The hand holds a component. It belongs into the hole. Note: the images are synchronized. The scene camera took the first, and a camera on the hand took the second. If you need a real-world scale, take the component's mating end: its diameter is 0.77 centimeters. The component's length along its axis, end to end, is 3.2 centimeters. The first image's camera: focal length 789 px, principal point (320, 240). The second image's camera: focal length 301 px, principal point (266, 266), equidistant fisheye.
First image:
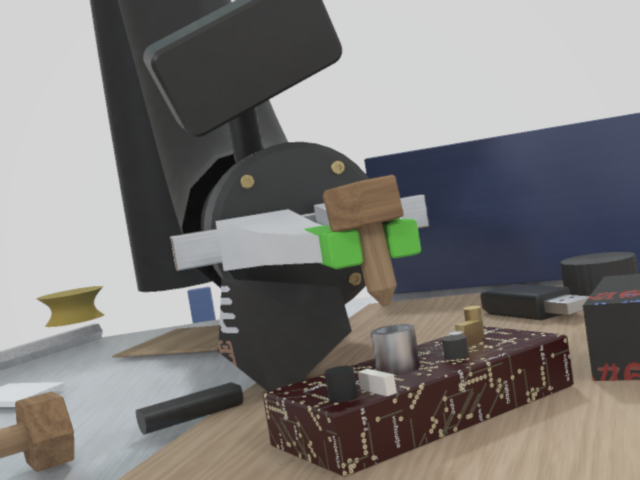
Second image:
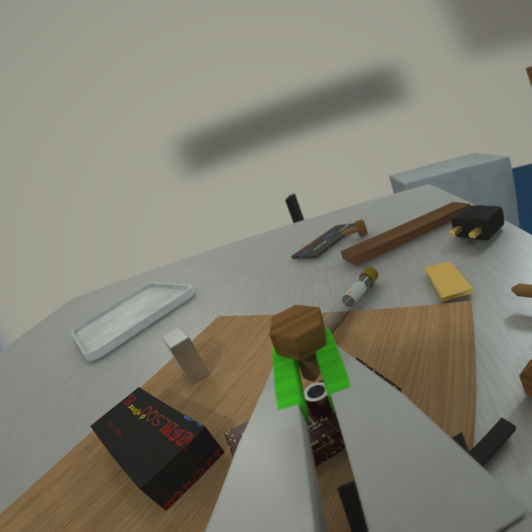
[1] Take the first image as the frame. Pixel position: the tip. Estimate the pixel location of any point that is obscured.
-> (386, 306)
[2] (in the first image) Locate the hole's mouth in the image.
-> (392, 329)
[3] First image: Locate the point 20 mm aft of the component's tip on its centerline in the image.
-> (368, 229)
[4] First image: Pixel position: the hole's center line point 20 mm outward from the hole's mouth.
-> (380, 252)
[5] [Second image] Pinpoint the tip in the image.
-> (313, 380)
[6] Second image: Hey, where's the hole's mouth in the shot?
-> (316, 391)
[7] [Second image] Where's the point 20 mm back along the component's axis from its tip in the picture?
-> (302, 344)
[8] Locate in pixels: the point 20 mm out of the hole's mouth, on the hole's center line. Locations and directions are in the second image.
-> (302, 356)
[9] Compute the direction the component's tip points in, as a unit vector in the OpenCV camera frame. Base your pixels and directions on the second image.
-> [0.30, 0.88, 0.38]
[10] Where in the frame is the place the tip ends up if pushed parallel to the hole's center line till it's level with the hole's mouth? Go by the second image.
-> (317, 390)
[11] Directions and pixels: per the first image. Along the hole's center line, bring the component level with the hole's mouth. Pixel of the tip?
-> (389, 329)
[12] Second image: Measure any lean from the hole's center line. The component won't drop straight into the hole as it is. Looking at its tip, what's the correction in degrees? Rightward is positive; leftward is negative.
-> +3°
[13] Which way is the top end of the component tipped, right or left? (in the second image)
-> It's tipped right.
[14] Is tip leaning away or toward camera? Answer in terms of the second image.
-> away
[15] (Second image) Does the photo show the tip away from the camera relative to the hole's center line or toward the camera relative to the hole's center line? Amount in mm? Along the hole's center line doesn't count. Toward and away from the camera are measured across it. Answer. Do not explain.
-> 0.1 mm away
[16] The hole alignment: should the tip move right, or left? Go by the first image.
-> right
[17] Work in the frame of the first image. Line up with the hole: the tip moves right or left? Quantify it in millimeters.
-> 0.7 mm right
